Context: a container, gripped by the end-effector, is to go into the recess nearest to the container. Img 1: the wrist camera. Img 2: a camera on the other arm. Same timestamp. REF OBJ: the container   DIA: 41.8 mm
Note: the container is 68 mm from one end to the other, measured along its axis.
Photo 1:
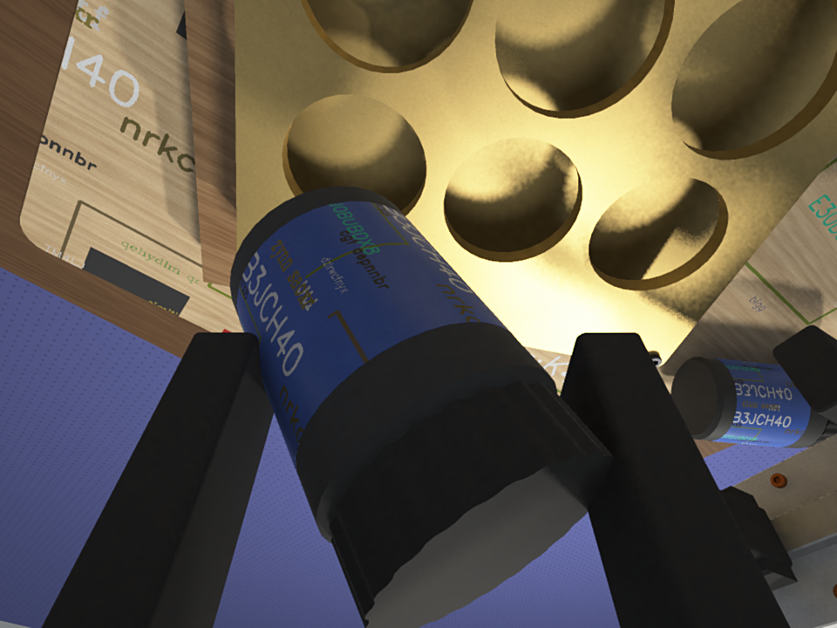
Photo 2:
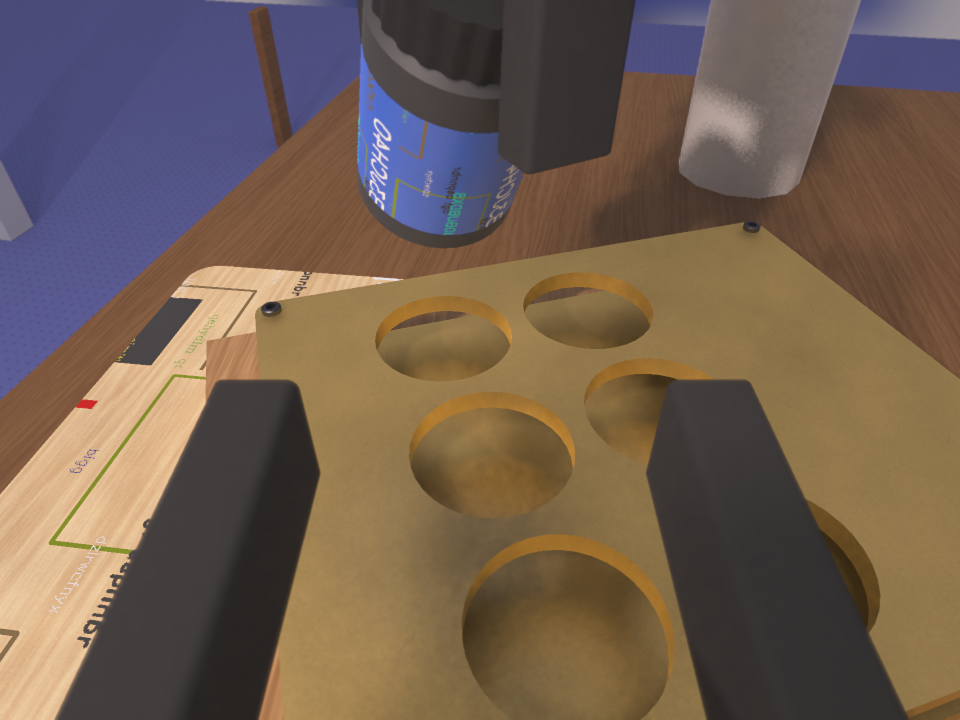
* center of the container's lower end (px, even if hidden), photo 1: (325, 268)
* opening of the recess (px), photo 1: (354, 169)
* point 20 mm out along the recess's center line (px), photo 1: (346, 201)
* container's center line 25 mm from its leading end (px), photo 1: (371, 342)
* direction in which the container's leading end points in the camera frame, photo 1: [-0.47, -0.62, 0.63]
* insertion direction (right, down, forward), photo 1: [0.02, -0.65, 0.76]
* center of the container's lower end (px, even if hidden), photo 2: (436, 184)
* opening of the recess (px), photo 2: (443, 335)
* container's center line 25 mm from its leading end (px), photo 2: (450, 119)
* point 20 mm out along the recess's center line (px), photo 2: (441, 283)
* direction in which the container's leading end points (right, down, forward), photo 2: [-0.20, 0.37, 0.91]
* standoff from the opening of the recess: 51.4 mm
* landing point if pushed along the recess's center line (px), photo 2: (443, 334)
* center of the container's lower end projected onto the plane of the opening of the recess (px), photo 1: (353, 169)
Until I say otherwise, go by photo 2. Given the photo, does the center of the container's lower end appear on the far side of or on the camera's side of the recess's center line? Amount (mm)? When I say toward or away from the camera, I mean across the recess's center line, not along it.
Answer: 0.3 mm to the far side
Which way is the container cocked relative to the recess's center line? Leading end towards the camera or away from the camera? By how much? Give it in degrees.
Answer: 28° away
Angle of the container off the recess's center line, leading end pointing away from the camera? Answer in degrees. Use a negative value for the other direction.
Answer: 28
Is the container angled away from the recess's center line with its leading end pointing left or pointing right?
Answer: left
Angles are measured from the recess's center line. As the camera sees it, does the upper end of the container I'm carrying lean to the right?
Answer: Yes
